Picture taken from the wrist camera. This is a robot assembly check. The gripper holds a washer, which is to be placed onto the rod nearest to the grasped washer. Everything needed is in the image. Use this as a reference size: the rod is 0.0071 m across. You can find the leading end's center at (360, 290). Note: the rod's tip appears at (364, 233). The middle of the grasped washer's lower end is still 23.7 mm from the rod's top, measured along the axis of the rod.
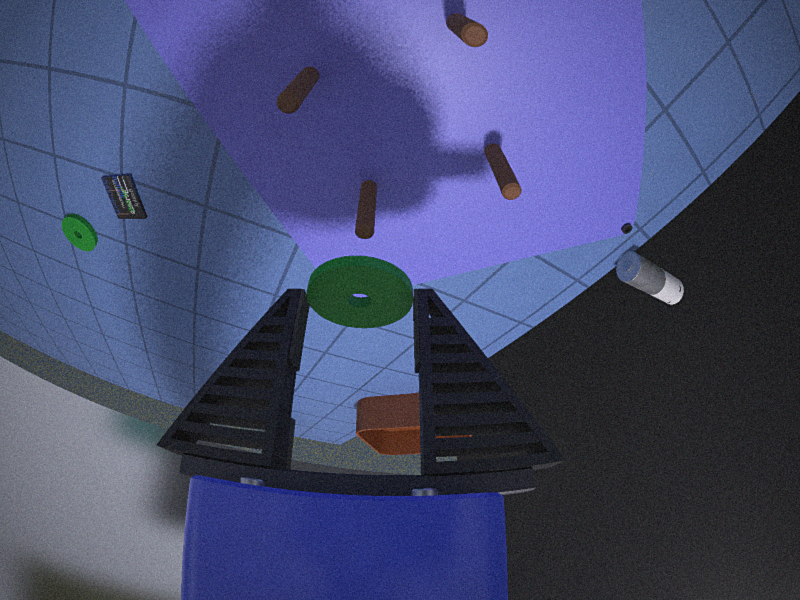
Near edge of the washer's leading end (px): (363, 254)
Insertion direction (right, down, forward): [-0.01, -0.78, 0.62]
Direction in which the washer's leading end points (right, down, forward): [0.00, -0.81, 0.59]
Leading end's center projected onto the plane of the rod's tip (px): (364, 240)
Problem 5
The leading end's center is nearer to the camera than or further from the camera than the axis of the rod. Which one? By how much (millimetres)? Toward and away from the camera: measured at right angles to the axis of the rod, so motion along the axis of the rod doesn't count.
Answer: 3 mm further
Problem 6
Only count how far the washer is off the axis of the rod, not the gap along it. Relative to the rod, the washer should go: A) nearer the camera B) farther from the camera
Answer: A
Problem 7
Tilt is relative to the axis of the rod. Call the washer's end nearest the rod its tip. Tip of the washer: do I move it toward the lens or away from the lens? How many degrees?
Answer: Away from the lens, 3°
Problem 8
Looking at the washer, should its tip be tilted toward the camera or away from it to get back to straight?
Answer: away
